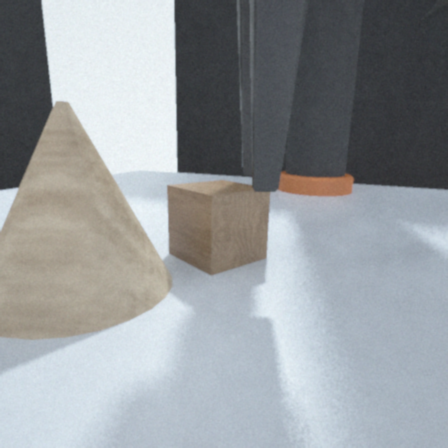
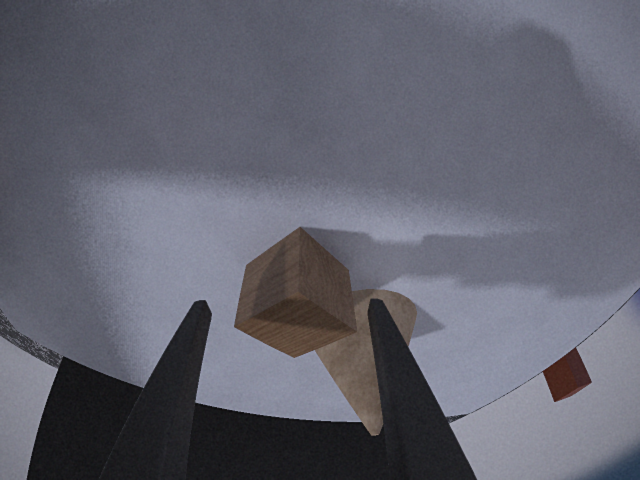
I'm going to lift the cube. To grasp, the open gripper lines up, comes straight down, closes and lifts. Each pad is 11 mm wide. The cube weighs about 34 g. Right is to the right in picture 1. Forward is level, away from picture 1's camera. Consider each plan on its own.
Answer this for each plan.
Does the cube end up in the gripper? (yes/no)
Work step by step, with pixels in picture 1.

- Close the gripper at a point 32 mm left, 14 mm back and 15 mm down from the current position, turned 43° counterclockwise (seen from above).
Open fingertips: (159, 204) and (238, 226)
Their height above the table: 26 mm
Way in: clear.
The fingers overlap it by 12 mm from their tips.
Width at the pads: 38 mm
Once gripped, the pads press on it head-on.
Weight: about 34 g
Center of mass: (217, 222), 17 mm horizontally from the middle of where it's gripped
The pads can hold that.
Answer: yes

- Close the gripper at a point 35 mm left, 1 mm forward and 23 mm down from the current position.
Open fingertips: (194, 210) and (184, 239)
Their height above the table: 18 mm
Way in: clear.
The fingers overlap it by 20 mm from their tips.
They meet a corner or a slope.
That's too steep for friction to hold.
Answer: no

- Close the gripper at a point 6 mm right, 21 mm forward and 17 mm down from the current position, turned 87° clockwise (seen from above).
Open fingertips: (211, 204) and (312, 205)
Their height above the table: 24 mm
Way in: a finger hits the cube at (207, 182).
Answer: no

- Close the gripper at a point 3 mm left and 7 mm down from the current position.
Open fingertips: (247, 186) and (257, 207)
Their height above the table: 34 mm
Way in: clear.
The fingers overlap it by 5 mm from their tips.
They meet a corner or a slope.
That's too steep for friction to hold.
Answer: no

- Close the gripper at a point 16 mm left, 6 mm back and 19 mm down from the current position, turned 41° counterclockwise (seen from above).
Open fingertips: (190, 208) and (270, 231)
Their height above the table: 22 mm
Way in: clear.
The fingers overlap it by 16 mm from their tips.
Width at the pads: 37 mm
Once gripped, the pads press on it head-on.
Weight: about 34 g
Center of mass: (217, 222), 0 mm horizontally from the middle of where it's gripped
The pads can hold that.
Answer: yes

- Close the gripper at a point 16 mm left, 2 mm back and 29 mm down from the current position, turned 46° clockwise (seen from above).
Open fingertips: (181, 248) and (262, 226)
Their height above the table: 11 mm
Way in: clear.
The fingers overlap it by 27 mm from their tips.
Width at the pads: 38 mm
Once gripped, the pads press on it head-on.
Weight: about 34 g
Center of mass: (217, 222), 3 mm horizontally from the middle of where it's gripped
The pads can hold that.
Answer: yes
